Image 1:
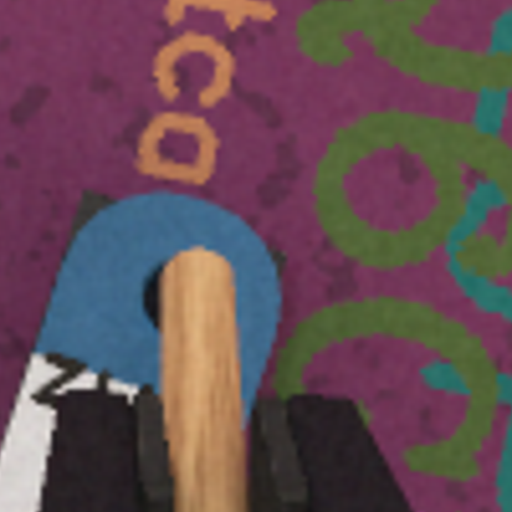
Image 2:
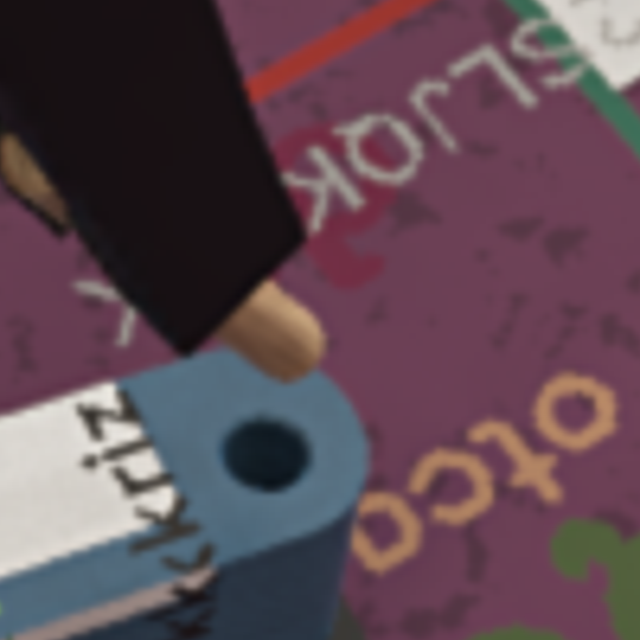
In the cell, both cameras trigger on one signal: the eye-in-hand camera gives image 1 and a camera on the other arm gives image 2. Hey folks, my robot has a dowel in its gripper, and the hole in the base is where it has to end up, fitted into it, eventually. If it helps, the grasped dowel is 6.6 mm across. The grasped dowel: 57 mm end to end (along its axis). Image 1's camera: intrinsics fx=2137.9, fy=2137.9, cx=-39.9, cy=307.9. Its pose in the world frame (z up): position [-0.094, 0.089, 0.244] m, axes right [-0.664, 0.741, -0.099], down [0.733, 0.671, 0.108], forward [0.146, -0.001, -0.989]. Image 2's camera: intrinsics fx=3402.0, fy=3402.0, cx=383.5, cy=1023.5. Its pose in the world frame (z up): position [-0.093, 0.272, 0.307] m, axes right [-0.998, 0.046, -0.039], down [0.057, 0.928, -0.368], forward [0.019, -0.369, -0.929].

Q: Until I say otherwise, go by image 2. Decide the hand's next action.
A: Swing the dowel's rear end 22 degrees right and 26 degrees away from the camera, pivoting on its tip. Move the dowel 0.6 mm left. Then push it straight in.
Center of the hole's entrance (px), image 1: [184, 298]
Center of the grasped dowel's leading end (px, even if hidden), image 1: [197, 276]
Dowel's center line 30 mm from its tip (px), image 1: [203, 455]
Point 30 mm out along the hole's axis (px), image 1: [207, 269]
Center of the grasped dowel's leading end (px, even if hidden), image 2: [291, 348]
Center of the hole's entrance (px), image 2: [266, 453]
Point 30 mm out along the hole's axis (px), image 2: [302, 244]
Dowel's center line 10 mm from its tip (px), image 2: [253, 318]
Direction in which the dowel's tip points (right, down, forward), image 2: [0.30, 0.07, 0.95]
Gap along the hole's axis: 15.2 mm
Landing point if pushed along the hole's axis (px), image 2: [273, 449]
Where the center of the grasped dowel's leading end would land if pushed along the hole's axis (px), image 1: [186, 291]
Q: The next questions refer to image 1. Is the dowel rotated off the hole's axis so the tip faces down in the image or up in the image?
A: Up
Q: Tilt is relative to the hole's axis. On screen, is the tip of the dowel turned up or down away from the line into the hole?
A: up
